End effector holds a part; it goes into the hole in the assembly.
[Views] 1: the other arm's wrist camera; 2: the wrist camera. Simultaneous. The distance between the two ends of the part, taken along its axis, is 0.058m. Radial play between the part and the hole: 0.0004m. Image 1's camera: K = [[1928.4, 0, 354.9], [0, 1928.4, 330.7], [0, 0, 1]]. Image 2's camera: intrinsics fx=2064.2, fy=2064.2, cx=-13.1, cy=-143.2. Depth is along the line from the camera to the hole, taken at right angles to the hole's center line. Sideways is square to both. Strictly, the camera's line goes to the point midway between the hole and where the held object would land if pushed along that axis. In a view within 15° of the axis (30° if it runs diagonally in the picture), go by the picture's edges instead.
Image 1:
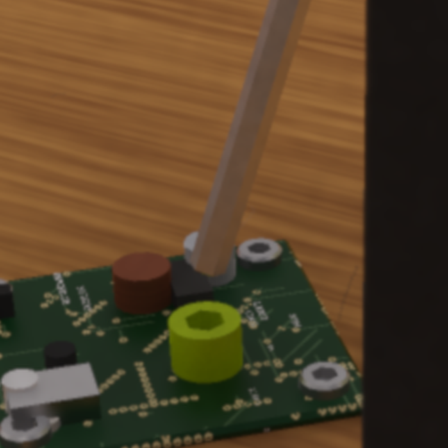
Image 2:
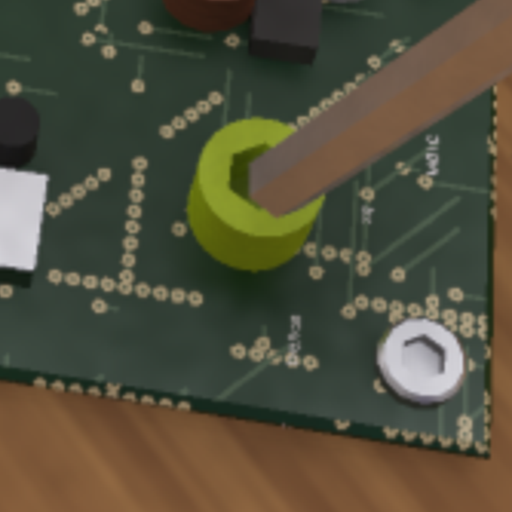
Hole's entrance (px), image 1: (204, 320)
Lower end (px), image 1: (206, 268)
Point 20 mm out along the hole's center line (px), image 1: (196, 179)
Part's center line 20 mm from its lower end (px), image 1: (252, 121)
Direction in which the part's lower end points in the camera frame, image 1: [-0.30, 0.85, 0.43]
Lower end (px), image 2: (274, 187)
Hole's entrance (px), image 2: (262, 176)
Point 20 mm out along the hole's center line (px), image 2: (310, 48)
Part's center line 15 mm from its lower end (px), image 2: (390, 108)
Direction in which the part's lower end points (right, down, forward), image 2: [-0.35, 0.45, 0.82]
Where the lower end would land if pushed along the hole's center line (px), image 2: (250, 248)
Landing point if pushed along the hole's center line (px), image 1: (211, 342)
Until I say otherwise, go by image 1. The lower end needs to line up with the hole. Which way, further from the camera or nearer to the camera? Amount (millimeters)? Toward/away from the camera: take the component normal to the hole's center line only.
Further, 6 mm
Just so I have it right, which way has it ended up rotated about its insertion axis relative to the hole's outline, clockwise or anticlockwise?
Anticlockwise
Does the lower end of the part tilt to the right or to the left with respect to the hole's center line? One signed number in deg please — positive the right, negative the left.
-19
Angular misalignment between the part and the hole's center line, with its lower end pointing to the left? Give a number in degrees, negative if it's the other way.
19
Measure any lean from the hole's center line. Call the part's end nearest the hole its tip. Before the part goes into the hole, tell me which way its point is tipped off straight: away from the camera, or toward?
Toward
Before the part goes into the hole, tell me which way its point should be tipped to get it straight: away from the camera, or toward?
Away
